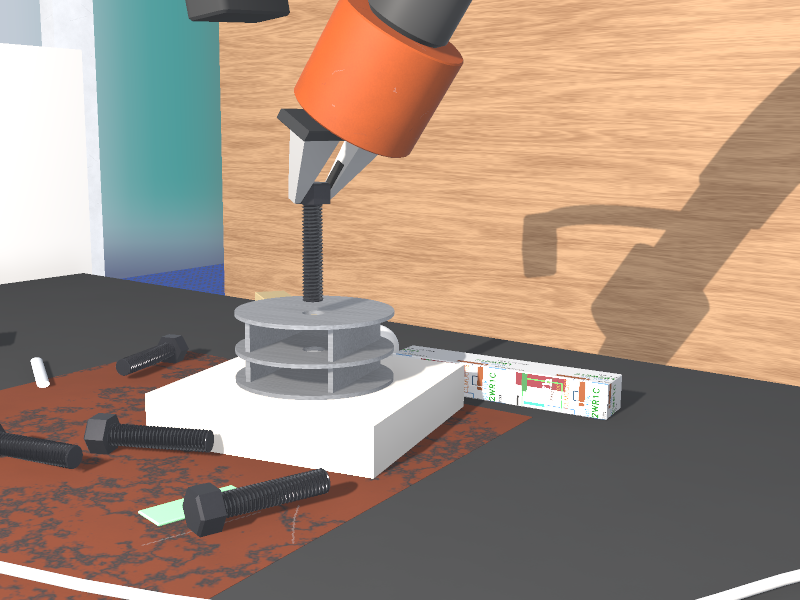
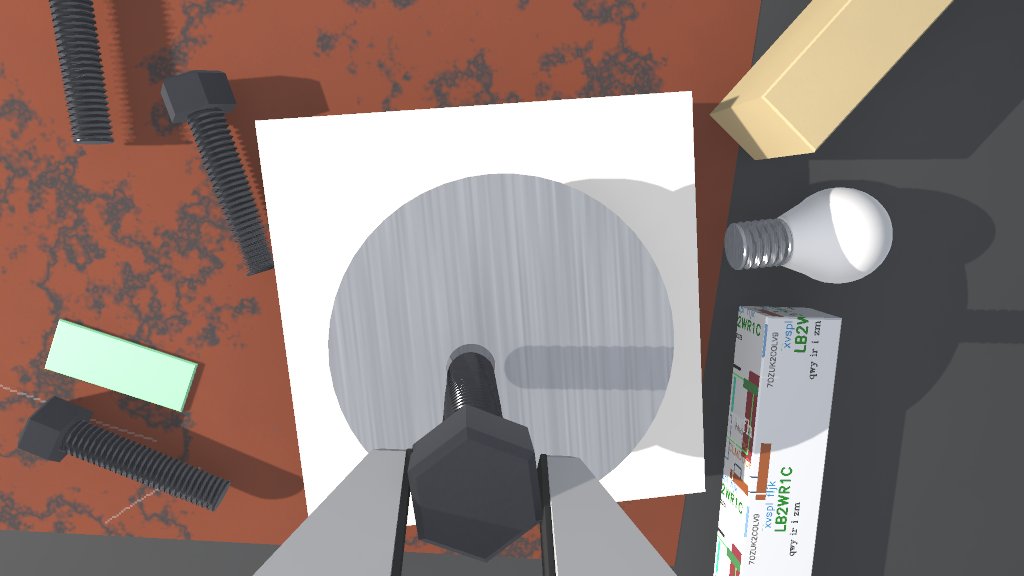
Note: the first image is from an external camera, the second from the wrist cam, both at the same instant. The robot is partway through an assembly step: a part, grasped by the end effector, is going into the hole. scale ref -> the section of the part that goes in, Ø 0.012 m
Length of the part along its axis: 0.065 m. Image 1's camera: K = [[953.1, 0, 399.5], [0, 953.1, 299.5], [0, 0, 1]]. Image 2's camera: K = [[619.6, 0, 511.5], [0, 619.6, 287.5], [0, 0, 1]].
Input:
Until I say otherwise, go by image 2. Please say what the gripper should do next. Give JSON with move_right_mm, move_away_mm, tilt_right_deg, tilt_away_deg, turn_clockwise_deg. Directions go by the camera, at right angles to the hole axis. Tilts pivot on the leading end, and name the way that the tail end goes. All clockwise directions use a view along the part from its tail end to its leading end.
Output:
{"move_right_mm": 0.2, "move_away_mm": 0.3, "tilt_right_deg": 0, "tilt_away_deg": 0, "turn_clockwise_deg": 0}
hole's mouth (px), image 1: (313, 312)
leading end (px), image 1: (312, 300)
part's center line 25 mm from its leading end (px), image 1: (312, 256)
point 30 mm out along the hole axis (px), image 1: (313, 259)
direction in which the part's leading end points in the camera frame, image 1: [-0.01, 0.98, 0.18]
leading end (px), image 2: (470, 374)
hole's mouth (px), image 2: (471, 367)
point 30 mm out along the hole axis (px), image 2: (473, 405)
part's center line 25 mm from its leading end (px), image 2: (472, 407)
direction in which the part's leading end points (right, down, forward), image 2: [-0.08, -0.14, 0.99]
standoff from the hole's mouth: 7 mm
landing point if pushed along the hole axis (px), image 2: (470, 366)
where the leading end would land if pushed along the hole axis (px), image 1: (312, 312)
